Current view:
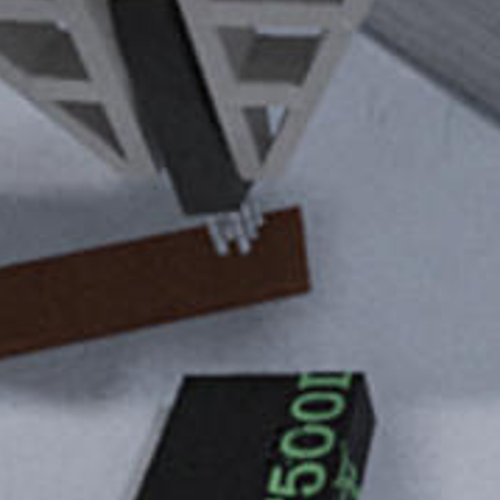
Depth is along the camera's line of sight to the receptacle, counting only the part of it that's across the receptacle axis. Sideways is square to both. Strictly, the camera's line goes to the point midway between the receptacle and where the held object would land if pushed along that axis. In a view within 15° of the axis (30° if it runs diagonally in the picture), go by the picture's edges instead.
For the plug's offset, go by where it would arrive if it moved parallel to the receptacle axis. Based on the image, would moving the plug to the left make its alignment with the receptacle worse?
No
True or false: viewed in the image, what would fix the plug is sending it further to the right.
False
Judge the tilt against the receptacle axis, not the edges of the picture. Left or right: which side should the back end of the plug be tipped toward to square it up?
Right
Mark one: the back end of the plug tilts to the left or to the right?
left
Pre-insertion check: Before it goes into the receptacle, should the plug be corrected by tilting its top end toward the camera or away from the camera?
Its top end should be tilted 6° toward the camera.
